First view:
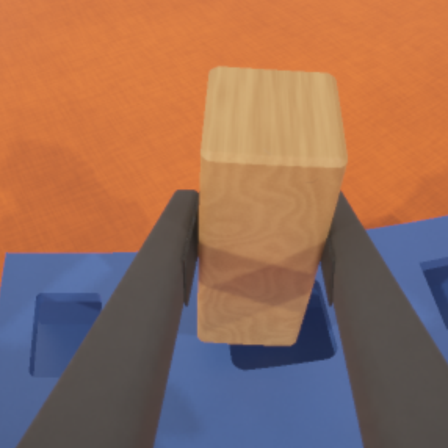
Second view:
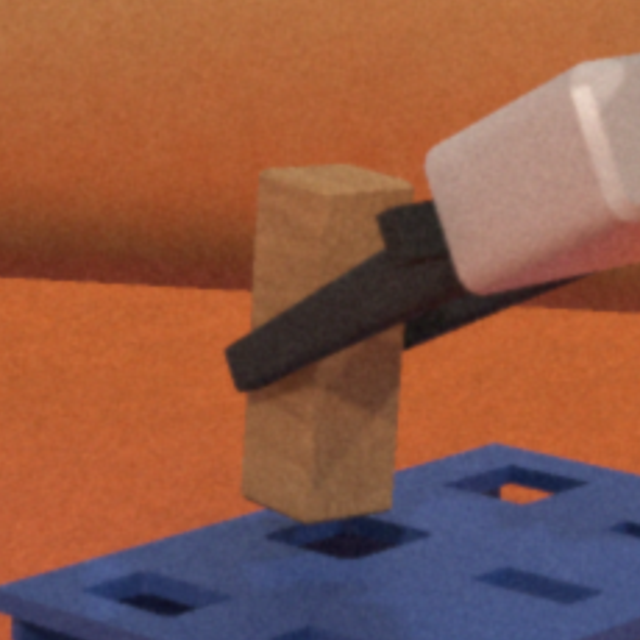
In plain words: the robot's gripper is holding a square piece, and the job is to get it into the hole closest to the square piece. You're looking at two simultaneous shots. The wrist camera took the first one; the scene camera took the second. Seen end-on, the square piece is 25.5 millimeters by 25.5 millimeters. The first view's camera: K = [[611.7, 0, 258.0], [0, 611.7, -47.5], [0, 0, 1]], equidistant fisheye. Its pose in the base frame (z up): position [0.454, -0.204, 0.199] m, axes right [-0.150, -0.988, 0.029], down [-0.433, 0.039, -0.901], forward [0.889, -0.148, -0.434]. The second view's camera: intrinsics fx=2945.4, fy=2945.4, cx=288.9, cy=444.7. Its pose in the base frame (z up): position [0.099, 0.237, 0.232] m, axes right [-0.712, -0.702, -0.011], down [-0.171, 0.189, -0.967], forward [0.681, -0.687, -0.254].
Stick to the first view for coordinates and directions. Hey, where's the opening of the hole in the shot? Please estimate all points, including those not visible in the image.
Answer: (278, 321)
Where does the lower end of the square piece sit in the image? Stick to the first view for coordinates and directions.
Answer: (247, 305)
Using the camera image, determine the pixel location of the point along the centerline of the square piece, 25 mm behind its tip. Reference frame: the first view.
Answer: (254, 257)
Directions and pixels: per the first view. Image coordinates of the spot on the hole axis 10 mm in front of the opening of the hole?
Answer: (280, 304)
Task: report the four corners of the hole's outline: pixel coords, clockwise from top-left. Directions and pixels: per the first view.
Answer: (220, 286), (317, 275), (340, 357), (233, 371)
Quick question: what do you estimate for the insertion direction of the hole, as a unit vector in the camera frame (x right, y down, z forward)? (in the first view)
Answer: [-0.03, 0.90, 0.43]
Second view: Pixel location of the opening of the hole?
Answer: (347, 535)
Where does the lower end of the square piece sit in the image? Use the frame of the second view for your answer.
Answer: (315, 505)
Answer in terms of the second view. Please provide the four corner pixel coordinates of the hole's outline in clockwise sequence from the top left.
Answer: (257, 536), (345, 510), (437, 534), (350, 561)
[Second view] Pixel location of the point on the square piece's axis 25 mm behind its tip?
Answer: (322, 397)
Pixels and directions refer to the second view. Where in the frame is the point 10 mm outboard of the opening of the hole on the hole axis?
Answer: (347, 493)
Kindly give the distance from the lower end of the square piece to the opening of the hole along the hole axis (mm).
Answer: 8.6 mm
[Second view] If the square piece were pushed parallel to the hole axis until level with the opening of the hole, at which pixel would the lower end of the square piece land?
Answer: (316, 542)
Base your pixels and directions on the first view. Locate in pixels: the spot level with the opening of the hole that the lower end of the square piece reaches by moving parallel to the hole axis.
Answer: (246, 320)
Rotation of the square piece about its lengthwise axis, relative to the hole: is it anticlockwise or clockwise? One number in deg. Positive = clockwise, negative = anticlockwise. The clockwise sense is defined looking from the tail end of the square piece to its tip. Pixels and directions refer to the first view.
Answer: 9
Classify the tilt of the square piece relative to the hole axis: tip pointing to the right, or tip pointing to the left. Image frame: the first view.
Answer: left
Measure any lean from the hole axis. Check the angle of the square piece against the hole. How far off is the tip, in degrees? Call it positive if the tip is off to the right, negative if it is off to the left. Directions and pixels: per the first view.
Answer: -3°
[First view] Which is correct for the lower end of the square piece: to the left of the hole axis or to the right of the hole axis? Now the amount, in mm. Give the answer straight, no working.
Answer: left, 8.7 mm
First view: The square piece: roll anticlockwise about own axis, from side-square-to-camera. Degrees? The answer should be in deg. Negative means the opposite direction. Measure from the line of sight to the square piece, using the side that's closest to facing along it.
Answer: 6
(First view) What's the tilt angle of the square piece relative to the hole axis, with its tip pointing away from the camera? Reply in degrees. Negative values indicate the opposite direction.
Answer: 3
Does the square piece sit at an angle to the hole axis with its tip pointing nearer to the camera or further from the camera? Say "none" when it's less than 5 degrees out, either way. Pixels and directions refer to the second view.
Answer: none
